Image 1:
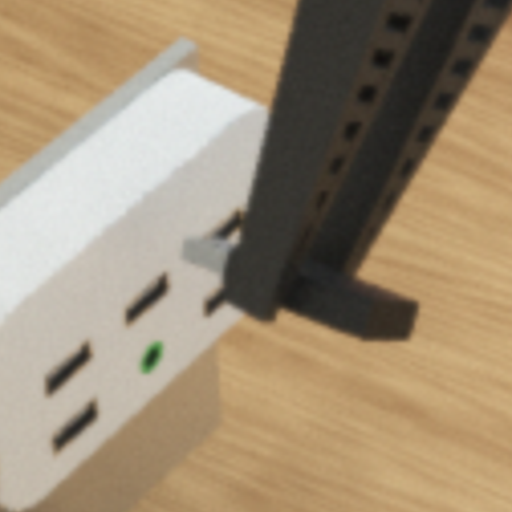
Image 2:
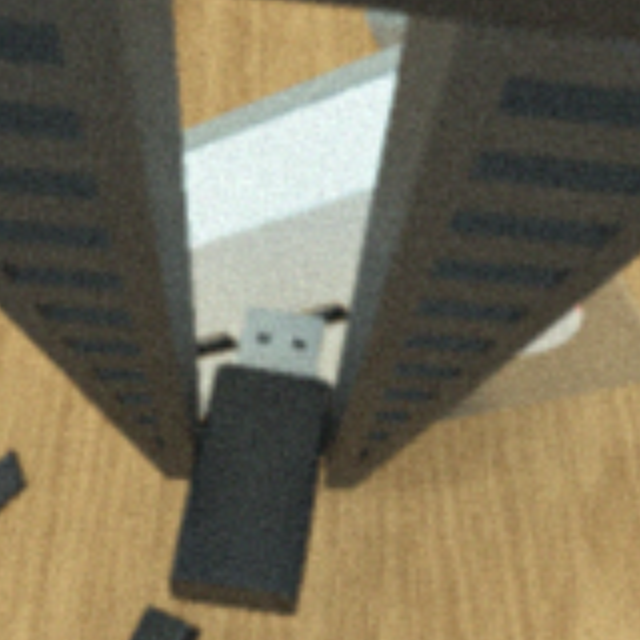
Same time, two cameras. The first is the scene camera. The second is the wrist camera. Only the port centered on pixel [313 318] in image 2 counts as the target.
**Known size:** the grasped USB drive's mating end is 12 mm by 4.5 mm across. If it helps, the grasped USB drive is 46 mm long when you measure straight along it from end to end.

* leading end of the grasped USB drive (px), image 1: (200, 248)
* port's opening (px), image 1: (146, 299)
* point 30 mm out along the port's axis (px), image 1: (267, 362)
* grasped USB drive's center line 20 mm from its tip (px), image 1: (281, 279)
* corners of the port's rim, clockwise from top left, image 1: (125, 307), (166, 271), (167, 290), (127, 326)
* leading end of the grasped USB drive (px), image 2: (286, 320)
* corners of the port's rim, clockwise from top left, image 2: (275, 319), (337, 302), (353, 317), (291, 333)
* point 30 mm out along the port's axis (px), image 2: (300, 479)
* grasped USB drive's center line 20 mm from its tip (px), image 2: (265, 430)
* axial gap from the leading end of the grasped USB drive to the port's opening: 10.0 mm
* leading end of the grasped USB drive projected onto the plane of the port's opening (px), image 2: (291, 265)
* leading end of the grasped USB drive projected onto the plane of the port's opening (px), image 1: (159, 227)
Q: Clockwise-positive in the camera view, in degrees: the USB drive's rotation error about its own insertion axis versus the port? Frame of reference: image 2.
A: 37°
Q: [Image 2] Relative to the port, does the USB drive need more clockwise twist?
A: No.
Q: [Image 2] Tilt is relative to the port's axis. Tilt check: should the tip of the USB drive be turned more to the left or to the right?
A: left
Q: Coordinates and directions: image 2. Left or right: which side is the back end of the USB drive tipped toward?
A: Left
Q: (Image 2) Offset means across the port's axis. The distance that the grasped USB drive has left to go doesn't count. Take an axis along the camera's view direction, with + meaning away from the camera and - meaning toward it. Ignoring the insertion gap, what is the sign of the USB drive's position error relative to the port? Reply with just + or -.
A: -
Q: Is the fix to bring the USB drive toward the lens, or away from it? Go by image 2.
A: Away from the lens, 15.3 mm.
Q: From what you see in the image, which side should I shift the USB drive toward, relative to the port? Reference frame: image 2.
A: The right
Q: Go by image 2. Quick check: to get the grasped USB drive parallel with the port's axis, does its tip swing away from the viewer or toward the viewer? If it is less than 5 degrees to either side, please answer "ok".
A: toward
